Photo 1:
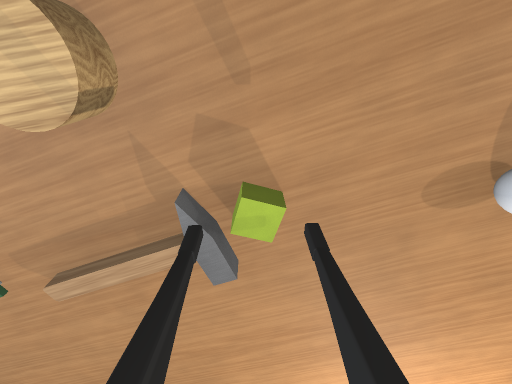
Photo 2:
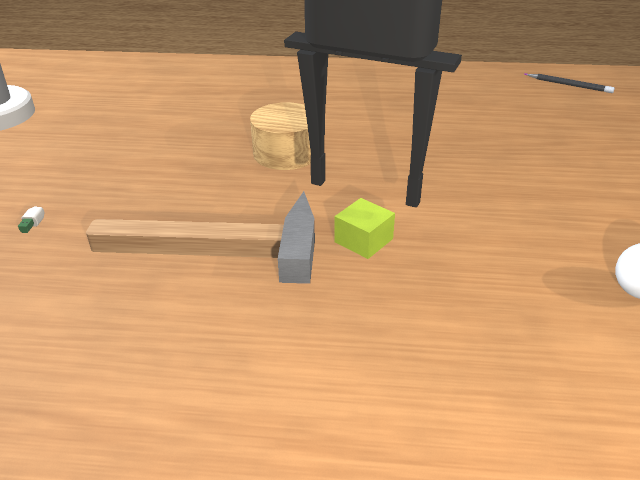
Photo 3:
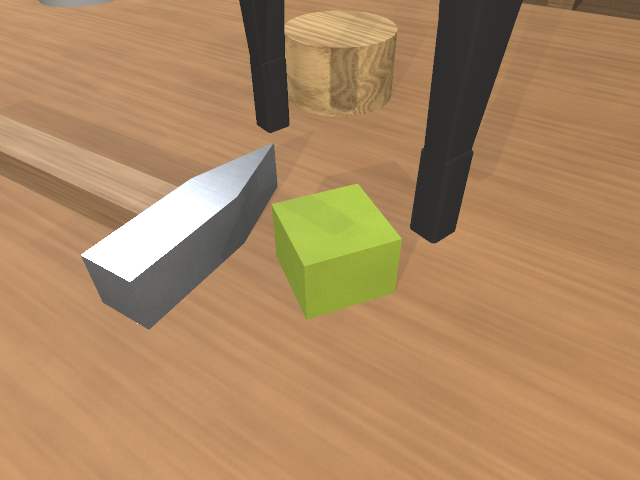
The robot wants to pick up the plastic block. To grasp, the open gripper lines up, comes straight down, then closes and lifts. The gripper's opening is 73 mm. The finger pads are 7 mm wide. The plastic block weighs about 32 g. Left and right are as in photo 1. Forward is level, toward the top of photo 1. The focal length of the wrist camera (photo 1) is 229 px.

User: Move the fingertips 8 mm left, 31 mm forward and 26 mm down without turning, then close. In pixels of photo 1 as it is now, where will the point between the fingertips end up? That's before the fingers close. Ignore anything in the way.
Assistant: [242, 175]

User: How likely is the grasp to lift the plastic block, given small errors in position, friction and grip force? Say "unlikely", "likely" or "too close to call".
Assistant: unlikely

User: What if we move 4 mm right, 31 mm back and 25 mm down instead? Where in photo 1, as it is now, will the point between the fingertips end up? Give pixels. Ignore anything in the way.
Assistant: [257, 239]

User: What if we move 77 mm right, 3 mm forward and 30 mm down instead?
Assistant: [345, 203]

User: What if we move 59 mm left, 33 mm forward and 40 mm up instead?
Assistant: [134, 227]

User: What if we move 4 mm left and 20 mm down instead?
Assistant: [247, 214]
